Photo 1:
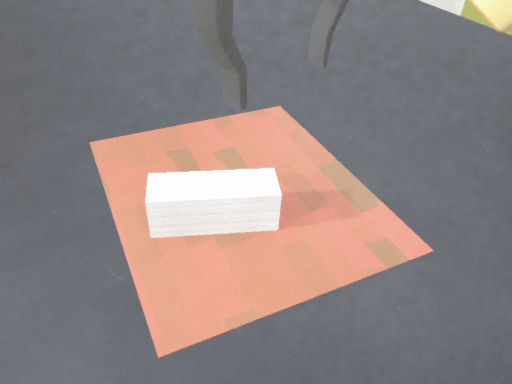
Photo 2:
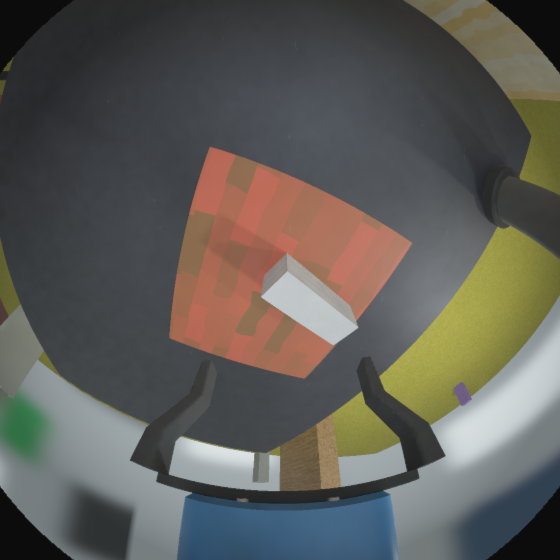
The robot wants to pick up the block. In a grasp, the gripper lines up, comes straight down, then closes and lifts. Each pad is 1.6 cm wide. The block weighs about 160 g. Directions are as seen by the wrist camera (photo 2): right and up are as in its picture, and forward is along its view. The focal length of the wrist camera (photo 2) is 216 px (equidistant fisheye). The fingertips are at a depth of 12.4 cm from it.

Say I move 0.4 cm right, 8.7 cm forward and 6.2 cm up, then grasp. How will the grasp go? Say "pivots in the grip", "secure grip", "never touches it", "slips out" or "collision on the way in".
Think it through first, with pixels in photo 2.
Open fingertips: (242, 272) and (334, 271)
Their height above the table: 3.1 cm
Way in: clear.
The fingers overlap it by 1.0 cm from their tips.
They meet a corner or a slope.
That's too steep for friction to hold.
Answer: slips out

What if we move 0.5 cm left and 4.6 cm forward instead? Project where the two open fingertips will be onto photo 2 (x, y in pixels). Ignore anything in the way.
(224, 346) and (334, 345)

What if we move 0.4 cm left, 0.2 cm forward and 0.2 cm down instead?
(210, 368) and (352, 366)

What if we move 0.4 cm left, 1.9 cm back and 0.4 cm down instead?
(199, 386) and (363, 385)

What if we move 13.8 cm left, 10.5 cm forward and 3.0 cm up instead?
(137, 300) and (200, 301)

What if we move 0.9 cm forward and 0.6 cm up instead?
(217, 354) and (355, 351)

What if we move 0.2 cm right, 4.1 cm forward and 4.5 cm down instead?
(234, 396) and (340, 394)

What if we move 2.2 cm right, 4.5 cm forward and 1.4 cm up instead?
(255, 331) and (365, 327)

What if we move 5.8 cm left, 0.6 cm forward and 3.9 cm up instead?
(140, 302) and (266, 304)
